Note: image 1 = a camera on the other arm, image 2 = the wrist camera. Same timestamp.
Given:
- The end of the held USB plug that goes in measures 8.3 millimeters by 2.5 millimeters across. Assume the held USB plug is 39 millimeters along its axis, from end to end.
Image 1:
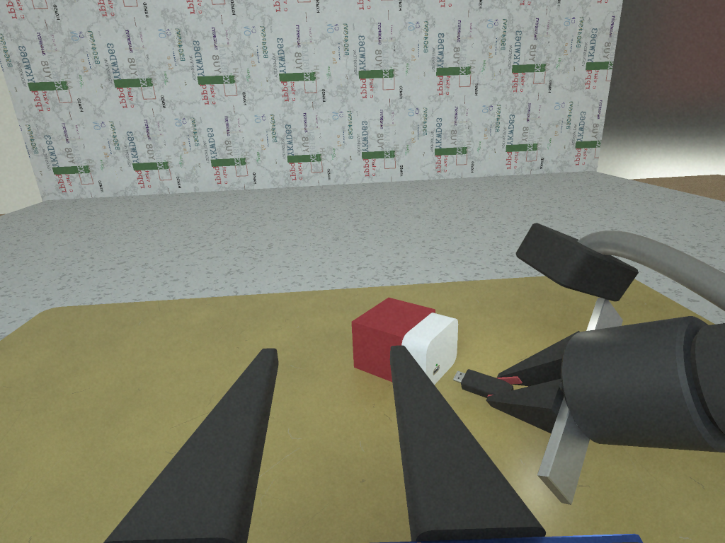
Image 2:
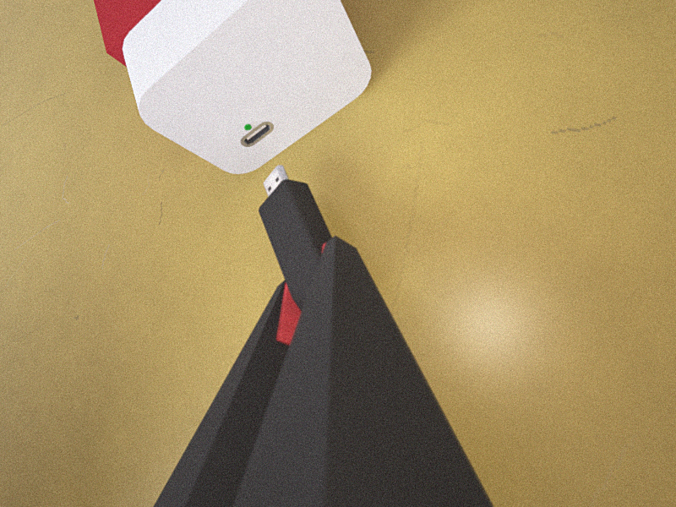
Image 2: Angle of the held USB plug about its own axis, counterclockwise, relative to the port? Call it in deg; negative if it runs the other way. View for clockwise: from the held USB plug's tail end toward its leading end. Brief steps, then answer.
Across its leading end, its midline runs from [265, 184] to [281, 164]
Matched to the port, that would run from [261, 183] to [285, 166]
So it's rolled about 21° counterclockwise
Final answer: 21
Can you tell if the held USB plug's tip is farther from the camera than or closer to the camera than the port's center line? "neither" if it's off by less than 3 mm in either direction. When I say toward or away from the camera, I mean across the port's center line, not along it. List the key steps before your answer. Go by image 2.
Image 2: leading end at [273, 175], port at [257, 134]
Image 1: leading end at [455, 375], port at [436, 369]
Let g be the gap along the axis, d the offset away from image 2's camera, and s the offset to the right in image 2
s ≈ -0.3 mm
In image 2 it looks 10.6 mm out along the axis: 0.74 g + 0.67 d = 10.6
In image 1 it looks -0.5 mm across the axis (down is positive): 0.97 d - 0.26 s = -0.5
Solving: g = 14.9 mm, d = -0.6 mm
Final answer: neither
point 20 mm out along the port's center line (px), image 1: [462, 378]
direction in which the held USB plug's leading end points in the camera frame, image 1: [-0.81, -0.18, 0.56]
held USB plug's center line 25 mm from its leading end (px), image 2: [307, 256]
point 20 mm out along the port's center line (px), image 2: [281, 191]
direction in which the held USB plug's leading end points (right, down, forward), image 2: [-0.39, -0.85, 0.34]
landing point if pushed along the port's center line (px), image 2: [255, 133]
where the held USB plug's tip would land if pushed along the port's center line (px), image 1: [436, 369]
